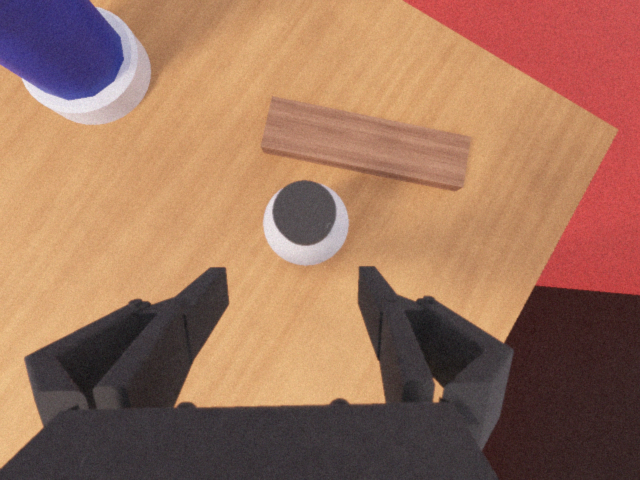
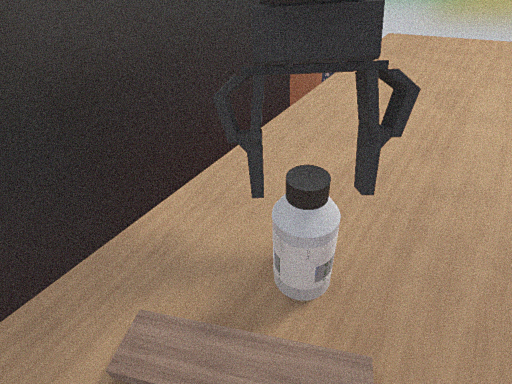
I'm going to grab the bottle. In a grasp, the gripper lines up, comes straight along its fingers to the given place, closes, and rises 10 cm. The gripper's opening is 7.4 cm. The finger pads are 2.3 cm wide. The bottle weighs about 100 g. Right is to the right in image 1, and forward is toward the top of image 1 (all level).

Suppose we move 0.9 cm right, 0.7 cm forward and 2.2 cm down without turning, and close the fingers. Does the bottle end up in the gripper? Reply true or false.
false

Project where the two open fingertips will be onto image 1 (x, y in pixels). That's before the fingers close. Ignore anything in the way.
[252, 272] and [366, 271]
